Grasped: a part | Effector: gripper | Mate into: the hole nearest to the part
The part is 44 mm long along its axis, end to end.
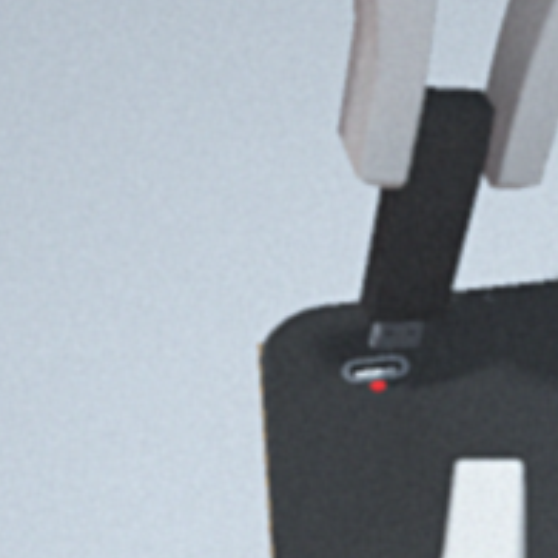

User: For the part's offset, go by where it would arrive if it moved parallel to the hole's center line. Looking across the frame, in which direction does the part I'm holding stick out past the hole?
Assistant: To the right.
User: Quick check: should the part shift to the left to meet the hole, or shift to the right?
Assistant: It should shift to the left.
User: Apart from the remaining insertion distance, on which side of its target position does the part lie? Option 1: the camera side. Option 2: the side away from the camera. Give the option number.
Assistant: 1
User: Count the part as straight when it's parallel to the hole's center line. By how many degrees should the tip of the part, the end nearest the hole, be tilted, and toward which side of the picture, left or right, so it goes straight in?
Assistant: 13.8° to the right
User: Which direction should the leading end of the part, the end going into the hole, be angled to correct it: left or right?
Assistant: right
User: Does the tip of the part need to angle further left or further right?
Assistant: Further right
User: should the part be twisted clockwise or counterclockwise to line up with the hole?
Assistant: clockwise
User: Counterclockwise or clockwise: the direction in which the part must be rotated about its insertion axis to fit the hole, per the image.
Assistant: clockwise
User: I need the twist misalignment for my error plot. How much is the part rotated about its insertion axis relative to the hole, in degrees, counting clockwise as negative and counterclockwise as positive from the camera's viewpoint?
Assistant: 10.4°
